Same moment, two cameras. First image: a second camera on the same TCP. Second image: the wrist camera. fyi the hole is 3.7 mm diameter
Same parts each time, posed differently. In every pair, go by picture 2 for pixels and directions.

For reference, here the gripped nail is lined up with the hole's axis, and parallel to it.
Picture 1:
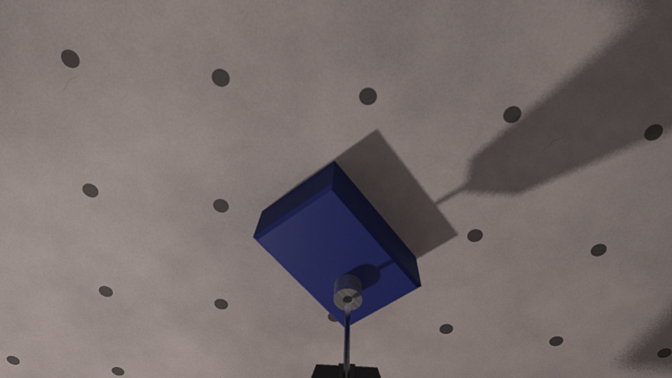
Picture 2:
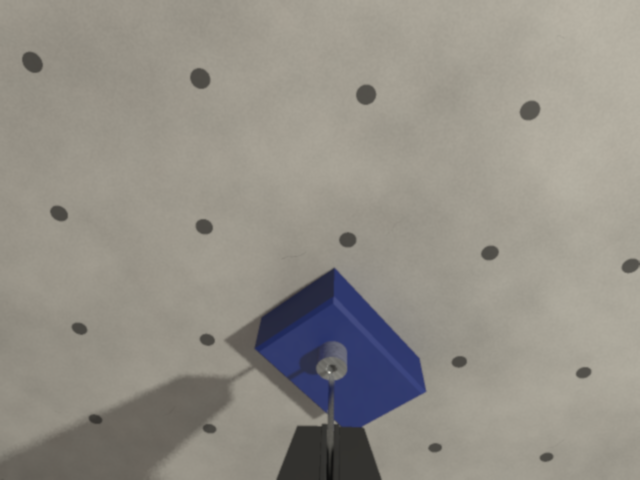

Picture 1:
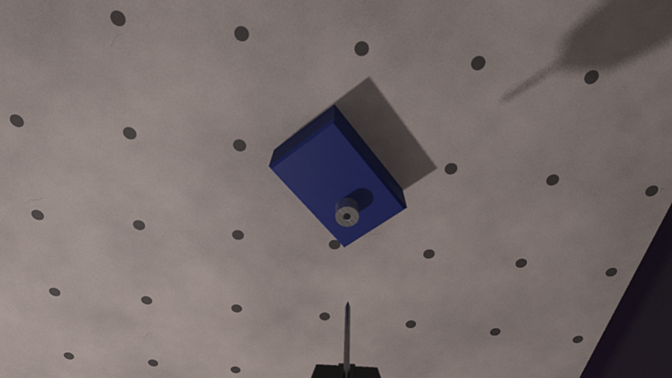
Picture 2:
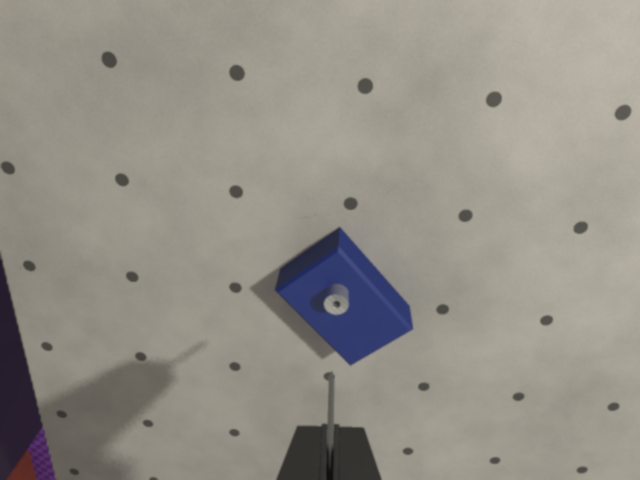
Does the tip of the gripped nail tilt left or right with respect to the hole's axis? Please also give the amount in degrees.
Left, 1.6°
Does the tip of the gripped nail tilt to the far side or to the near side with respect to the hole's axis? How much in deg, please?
Near side, 0.2°
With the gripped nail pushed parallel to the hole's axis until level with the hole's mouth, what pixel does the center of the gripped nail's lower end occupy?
(336, 291)
